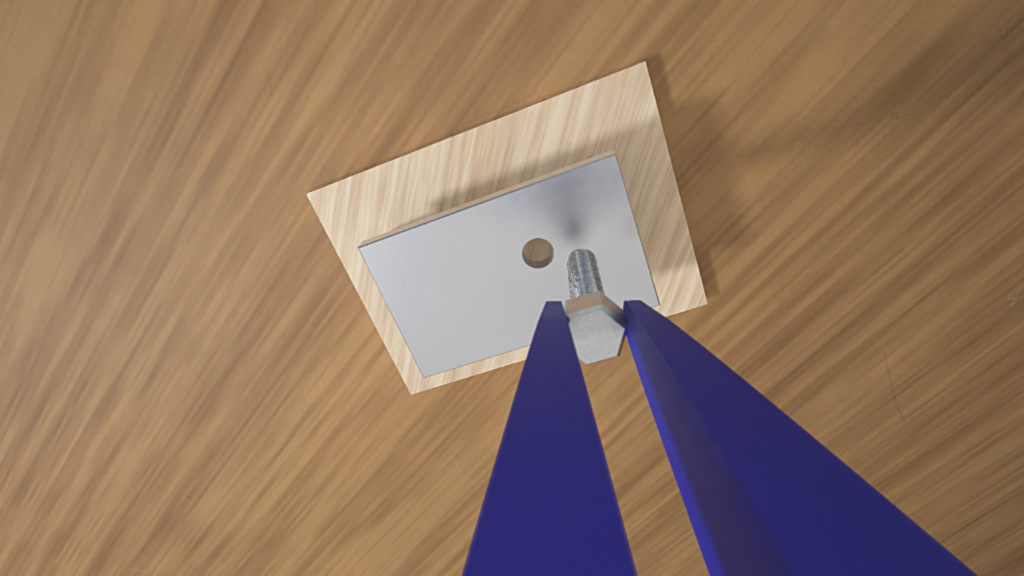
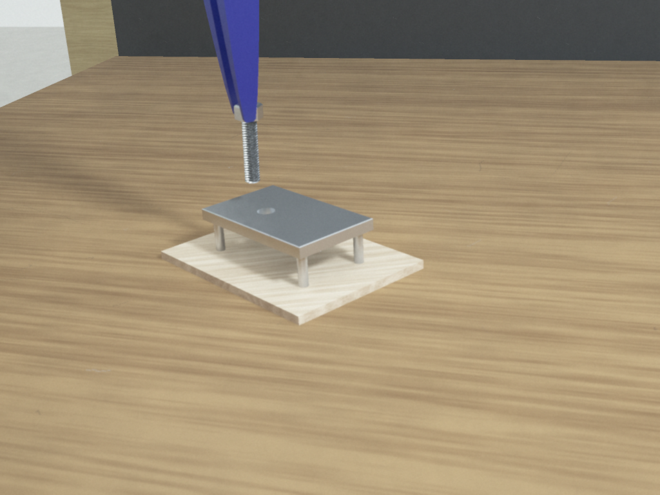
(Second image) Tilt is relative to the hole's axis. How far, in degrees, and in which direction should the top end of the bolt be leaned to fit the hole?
2° to the left

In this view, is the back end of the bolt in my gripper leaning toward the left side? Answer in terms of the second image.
No

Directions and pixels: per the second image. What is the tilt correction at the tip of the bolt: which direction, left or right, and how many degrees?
Right, 2°

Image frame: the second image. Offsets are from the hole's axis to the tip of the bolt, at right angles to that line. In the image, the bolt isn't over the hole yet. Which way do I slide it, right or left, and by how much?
Right, 5.6 mm

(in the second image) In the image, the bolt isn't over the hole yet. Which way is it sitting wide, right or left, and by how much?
Left, 5.6 mm

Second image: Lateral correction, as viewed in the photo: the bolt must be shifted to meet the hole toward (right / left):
Right

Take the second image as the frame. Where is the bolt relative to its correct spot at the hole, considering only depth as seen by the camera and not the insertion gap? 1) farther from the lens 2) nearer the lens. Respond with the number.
1

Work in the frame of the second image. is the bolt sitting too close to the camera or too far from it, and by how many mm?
too far from the camera, 10.1 mm

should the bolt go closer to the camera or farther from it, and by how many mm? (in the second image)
closer to the camera, 10.1 mm
